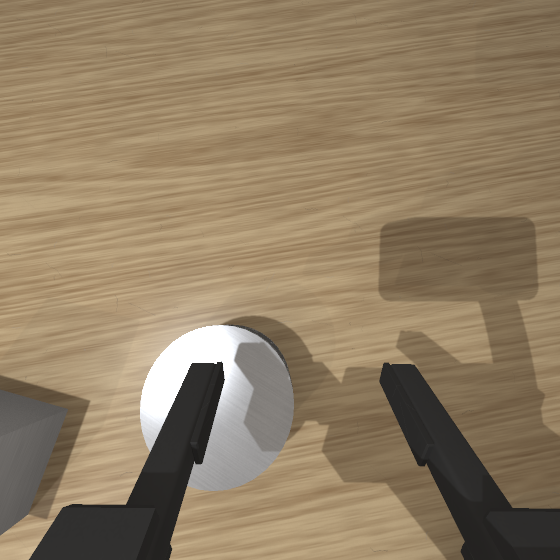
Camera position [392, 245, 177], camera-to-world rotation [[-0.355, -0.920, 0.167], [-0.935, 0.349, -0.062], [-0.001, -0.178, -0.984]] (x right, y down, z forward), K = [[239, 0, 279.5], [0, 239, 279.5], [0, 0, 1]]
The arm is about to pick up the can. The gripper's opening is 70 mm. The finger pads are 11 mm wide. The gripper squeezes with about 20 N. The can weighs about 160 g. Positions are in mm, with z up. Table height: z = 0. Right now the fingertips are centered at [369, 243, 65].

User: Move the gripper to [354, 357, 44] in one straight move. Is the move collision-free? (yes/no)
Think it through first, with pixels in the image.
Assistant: Path of the gripper's tip: [302, 370] to [93, 478]
Height above the table: 65 mm to 44 mm
Nothing is in the way.
Answer: yes

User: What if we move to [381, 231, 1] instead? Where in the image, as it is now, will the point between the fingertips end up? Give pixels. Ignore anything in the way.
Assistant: [302, 330]

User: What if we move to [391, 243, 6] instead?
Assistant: [283, 324]

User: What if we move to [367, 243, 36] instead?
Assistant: [298, 363]

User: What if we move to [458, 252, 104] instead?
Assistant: [192, 150]

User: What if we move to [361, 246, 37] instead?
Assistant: [298, 377]

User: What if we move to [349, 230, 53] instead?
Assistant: [340, 397]
